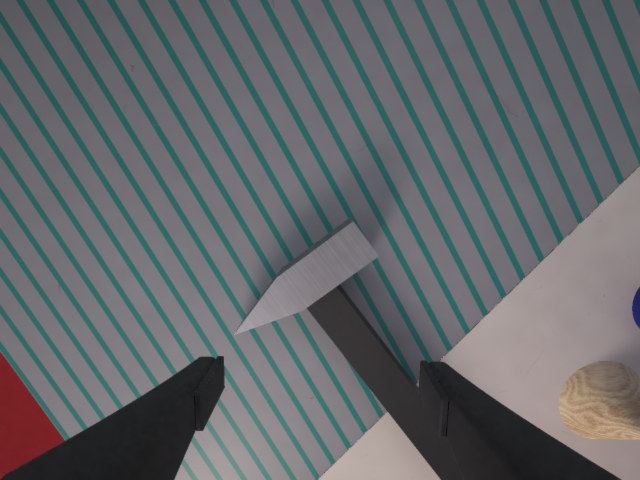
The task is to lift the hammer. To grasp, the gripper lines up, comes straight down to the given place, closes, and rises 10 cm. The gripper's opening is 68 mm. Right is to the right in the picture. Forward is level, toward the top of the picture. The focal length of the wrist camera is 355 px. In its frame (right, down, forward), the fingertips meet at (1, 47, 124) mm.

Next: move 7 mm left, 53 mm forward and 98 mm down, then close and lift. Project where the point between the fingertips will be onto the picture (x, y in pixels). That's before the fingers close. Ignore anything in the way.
(311, 206)

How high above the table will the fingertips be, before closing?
5 mm

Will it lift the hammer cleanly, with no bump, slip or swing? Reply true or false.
false
